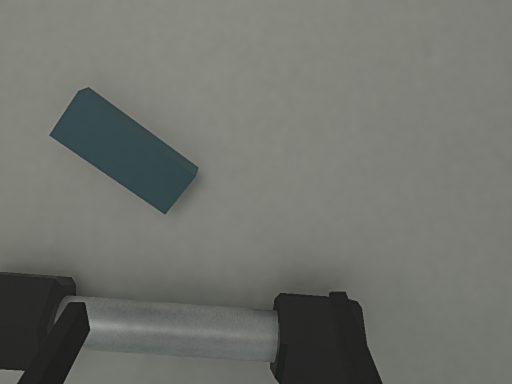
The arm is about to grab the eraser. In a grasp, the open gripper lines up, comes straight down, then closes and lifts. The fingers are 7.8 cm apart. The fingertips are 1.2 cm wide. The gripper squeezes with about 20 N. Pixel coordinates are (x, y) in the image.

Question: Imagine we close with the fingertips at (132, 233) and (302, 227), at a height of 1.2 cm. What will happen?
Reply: The fingers miss it, and close on air.
